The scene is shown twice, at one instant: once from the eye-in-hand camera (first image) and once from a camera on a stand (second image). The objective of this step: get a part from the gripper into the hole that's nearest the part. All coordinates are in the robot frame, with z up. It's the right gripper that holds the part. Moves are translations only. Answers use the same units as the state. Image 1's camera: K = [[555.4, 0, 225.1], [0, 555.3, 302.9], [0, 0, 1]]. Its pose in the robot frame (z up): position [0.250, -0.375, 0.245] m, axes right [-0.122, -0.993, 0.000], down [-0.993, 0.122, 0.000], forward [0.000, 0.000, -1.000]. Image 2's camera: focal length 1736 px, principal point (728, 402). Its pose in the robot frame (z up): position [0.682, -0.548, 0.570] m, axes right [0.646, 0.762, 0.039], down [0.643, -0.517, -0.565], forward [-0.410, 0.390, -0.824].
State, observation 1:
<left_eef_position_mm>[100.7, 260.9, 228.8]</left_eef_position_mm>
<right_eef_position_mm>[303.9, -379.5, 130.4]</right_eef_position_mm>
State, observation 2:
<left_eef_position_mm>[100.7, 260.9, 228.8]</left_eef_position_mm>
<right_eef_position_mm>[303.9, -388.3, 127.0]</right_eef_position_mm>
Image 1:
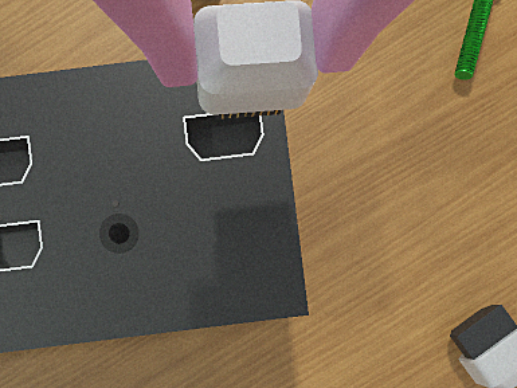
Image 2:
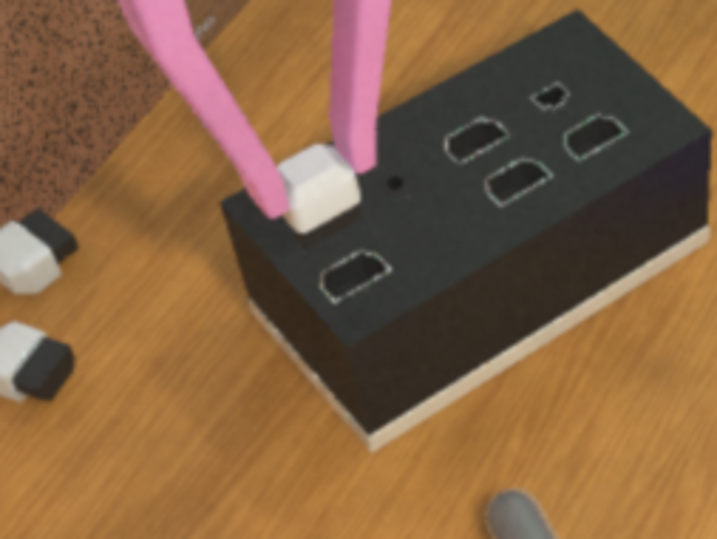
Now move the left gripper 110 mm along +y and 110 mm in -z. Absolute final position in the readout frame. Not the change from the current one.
[100.7, 370.9, 118.8]
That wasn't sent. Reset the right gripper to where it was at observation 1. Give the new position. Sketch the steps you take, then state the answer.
Now at [303.9, -388.3, 127.0]
Move by [0.0, 8.8, 3.4]
x: 303.9 + 0.0 = 303.9
y: -388.3 + 8.8 = -379.5
z: 127.0 + 3.4 = 130.4
Answer: [303.9, -379.5, 130.4]
